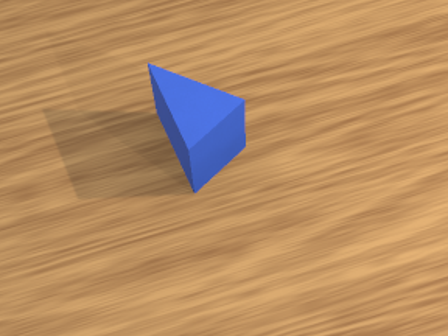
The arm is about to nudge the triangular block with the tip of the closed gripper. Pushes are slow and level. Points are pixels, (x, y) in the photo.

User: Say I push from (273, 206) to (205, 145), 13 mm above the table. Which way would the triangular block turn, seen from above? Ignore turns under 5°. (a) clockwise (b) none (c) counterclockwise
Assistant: b
